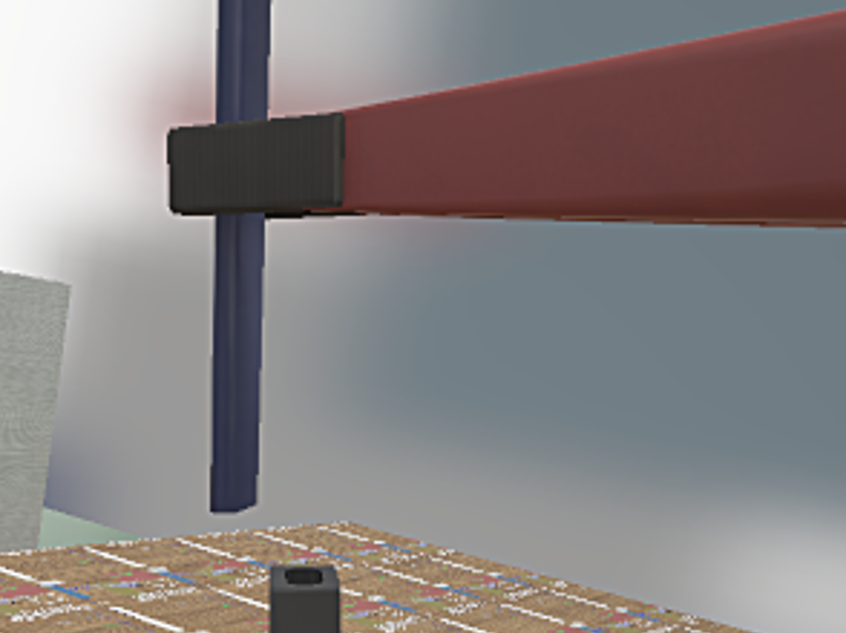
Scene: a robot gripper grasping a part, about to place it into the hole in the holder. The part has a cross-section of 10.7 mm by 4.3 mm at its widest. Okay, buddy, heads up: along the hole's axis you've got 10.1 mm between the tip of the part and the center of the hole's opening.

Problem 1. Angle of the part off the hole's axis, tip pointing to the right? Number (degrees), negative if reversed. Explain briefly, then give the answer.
Tip at (234, 507)
50 mm back along its center line: (241, 144)
If it were straight, that would be at (230, 145)
The difference has a component of 11.2 px to the right
At about 7.24 px/mm, that's 11.2 / 7.24 = 1.5 mm
Its tail end leans asin(1.5 / 50) = 2° that way, so its tip points to the left
=> -2

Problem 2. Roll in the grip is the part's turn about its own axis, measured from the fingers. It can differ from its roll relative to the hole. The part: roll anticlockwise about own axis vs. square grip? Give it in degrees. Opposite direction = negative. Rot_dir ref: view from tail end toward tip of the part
6

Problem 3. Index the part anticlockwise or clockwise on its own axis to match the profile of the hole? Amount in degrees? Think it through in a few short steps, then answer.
Across its tip, its midline runs from (221, 505) to (246, 508)
Matched to the hole, that would run from (220, 507) to (248, 507)
So it's rolled about 26° clockwise
=> 26° anticlockwise

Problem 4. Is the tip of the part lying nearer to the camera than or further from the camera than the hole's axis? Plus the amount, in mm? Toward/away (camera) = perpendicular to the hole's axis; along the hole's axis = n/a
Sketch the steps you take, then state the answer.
Tip at (234, 507), hole at (303, 576)
Gap along the axis ≈ 10.1 mm
Pushed straight in, it lands at (234, 572)
Its miss has a component of 4.1 px further from the camera
Scale that way ≈ 1.41 px/mm
Offset = 4.1 / 1.41 = 2.9 mm
=> 2.9 mm further

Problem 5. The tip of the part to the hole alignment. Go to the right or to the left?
Right

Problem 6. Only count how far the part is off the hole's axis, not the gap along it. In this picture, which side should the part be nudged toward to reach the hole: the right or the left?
It should be nudged toward the right.

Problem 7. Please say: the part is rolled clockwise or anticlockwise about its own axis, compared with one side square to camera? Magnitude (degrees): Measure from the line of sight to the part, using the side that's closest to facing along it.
27° clockwise
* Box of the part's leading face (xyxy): [210, 500, 257, 514]
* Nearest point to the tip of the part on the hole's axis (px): (304, 510)
